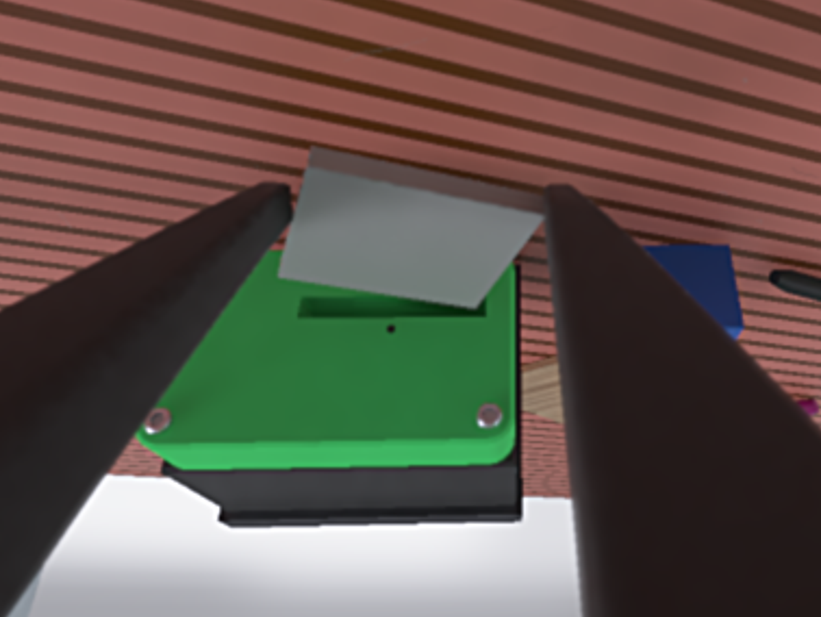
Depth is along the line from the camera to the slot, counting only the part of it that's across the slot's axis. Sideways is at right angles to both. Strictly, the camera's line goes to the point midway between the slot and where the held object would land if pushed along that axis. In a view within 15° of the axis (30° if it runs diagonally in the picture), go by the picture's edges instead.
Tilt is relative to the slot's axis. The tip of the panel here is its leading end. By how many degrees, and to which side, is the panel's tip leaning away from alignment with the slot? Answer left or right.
19.7 degrees, left

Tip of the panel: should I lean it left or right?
Right.

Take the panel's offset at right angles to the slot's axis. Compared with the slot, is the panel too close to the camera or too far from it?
Too close

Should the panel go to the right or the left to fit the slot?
It should go to the right.
